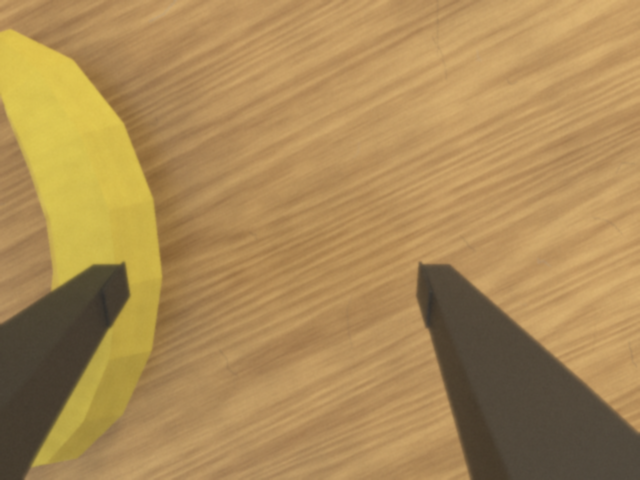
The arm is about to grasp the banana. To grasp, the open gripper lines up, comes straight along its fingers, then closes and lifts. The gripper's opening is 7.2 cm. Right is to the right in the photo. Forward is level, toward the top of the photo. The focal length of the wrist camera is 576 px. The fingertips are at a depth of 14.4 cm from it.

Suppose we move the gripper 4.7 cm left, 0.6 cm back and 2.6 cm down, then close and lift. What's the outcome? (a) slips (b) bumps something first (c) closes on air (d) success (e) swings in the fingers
d

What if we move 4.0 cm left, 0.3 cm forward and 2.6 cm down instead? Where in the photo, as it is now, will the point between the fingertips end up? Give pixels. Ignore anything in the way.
[142, 249]

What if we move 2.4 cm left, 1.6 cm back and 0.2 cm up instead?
[177, 342]
